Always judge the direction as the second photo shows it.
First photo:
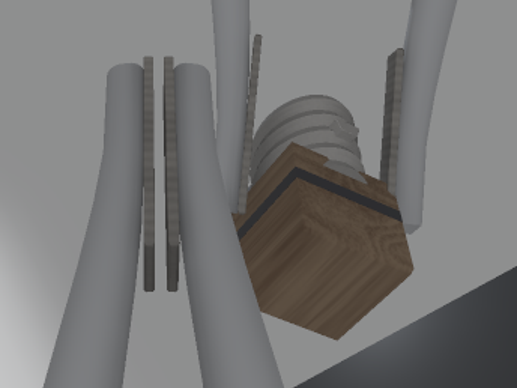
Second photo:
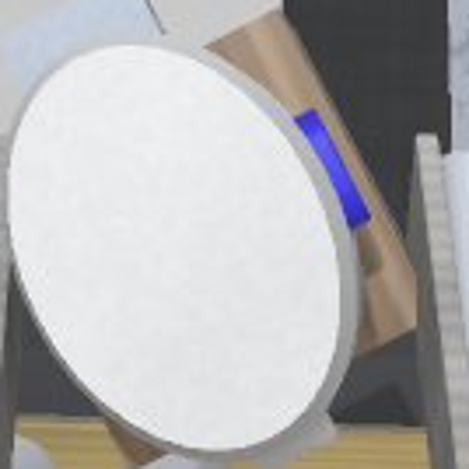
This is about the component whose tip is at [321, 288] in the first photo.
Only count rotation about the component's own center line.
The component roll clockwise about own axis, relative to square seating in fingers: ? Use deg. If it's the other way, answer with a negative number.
-27
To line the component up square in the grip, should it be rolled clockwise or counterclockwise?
Clockwise
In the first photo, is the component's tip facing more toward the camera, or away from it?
Toward
